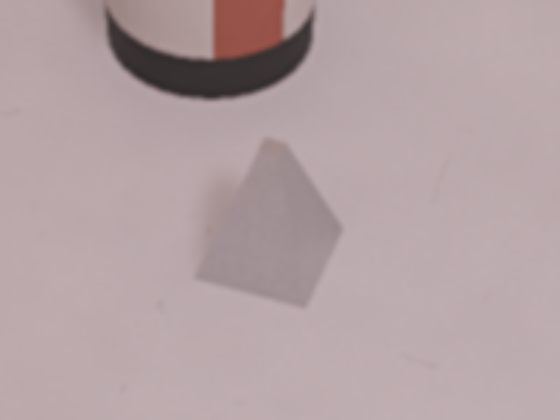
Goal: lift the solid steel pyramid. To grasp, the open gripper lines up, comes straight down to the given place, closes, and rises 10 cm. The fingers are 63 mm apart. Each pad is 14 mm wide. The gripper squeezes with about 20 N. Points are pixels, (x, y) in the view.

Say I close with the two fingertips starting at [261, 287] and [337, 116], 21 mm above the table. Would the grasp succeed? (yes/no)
yes
